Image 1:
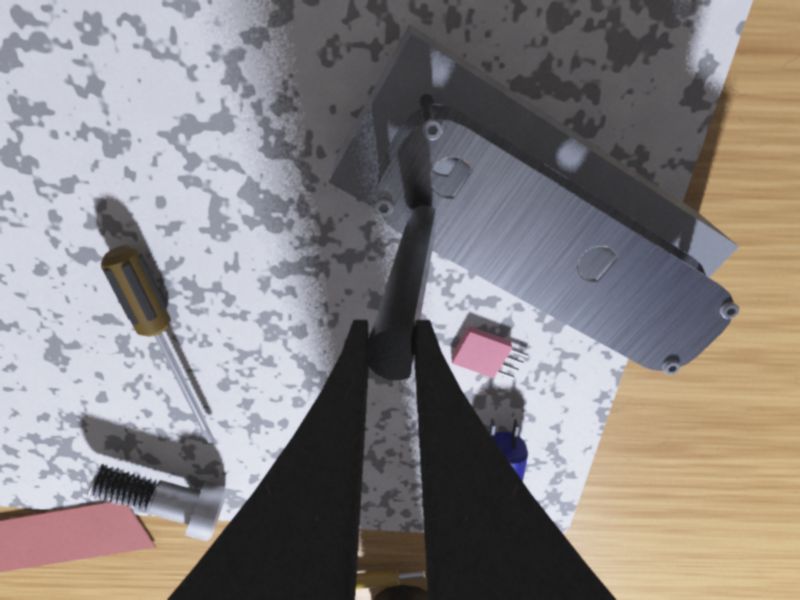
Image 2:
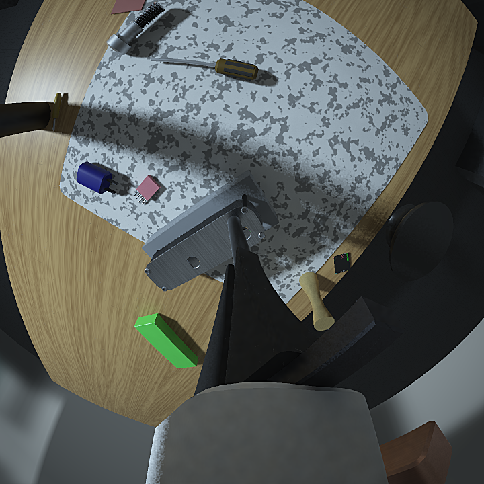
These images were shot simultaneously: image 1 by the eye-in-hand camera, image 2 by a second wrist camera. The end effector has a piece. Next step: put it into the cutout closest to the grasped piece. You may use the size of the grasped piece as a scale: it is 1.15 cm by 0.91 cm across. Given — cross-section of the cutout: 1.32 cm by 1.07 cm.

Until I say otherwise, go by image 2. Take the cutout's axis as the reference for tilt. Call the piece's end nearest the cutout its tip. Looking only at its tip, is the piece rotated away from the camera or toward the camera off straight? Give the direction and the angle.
Away from the camera, 5°

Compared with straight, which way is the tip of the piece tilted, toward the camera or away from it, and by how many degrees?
Away from the camera, 5°

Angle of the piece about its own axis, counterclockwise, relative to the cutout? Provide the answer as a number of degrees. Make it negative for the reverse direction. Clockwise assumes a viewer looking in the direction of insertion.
31

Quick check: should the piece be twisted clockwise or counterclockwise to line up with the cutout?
clockwise

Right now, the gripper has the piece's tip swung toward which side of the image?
Left

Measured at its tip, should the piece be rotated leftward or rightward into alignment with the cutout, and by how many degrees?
Rightward, 7°

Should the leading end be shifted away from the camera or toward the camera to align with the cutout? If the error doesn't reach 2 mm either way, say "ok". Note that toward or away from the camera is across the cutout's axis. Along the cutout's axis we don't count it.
away

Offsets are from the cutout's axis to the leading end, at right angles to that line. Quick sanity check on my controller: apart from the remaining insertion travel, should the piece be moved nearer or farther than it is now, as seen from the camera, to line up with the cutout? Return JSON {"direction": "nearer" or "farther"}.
{"direction": "farther"}
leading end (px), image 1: (425, 223)
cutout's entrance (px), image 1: (451, 178)
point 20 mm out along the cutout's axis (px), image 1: (457, 200)
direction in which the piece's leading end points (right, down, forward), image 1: [0.13, -0.42, 0.90]
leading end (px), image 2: (233, 222)
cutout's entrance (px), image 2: (243, 233)
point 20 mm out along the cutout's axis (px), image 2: (243, 244)
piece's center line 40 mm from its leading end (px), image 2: (238, 240)
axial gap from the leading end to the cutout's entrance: 4.6 mm
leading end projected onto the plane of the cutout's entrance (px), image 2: (234, 220)
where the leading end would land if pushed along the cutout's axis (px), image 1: (424, 217)

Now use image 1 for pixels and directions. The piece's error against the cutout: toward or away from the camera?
Away
